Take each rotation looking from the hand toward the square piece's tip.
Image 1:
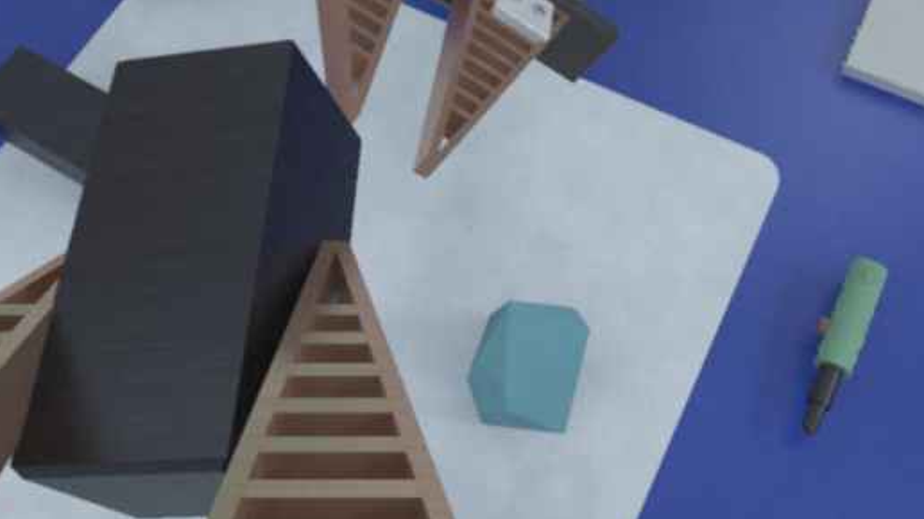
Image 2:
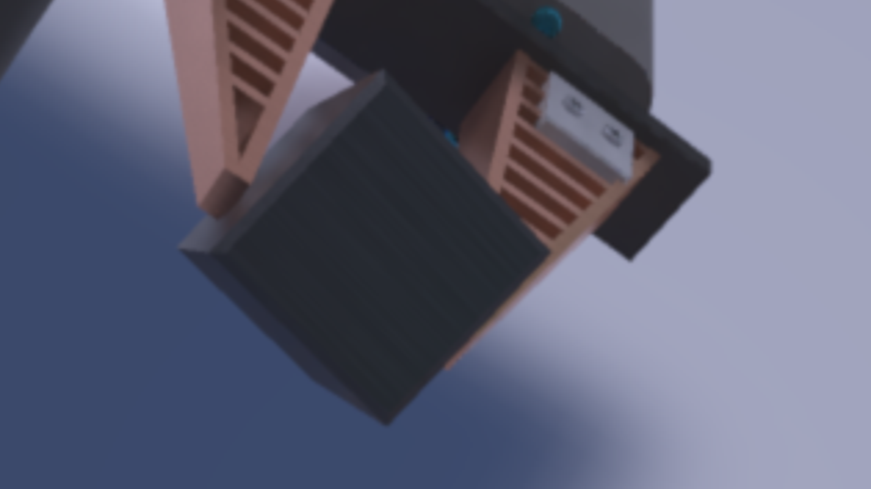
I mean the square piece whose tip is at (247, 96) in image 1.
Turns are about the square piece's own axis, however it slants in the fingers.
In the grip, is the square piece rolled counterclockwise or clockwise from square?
Counterclockwise
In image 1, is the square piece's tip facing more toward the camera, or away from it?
Away
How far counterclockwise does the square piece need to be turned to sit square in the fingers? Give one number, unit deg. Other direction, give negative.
-12
